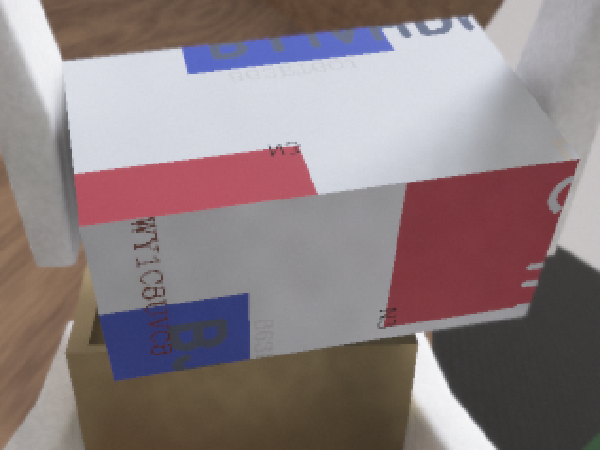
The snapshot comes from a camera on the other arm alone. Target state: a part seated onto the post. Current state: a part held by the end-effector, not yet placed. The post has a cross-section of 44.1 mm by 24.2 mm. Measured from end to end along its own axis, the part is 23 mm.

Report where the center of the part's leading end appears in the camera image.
[297, 264]
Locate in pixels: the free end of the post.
[241, 293]
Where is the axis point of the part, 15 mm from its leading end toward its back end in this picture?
[300, 167]
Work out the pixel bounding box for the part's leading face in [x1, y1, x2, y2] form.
[94, 171, 524, 382]
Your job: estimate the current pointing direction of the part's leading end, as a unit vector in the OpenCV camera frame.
[0.01, 0.64, 0.77]
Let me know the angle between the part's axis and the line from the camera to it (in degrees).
48
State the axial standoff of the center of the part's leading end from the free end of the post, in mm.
5.9
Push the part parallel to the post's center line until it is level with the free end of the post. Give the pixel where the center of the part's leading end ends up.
[296, 302]
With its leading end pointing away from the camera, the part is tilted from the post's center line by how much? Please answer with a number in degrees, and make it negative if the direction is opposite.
10
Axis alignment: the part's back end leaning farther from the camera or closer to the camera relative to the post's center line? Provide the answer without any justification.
Closer
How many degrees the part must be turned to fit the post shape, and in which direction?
10° clockwise
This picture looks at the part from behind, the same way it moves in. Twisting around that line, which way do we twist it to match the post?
Clockwise.
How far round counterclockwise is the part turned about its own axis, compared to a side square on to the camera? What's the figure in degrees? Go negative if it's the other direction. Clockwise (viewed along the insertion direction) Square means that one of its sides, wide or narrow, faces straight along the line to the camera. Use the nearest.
15
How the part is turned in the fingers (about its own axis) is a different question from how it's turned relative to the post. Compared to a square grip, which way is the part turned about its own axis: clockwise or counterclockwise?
Counterclockwise
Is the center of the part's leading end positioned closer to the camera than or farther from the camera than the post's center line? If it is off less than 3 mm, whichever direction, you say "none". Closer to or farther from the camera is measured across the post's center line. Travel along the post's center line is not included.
none
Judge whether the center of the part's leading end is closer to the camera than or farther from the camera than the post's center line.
Closer
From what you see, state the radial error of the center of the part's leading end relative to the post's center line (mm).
7.6
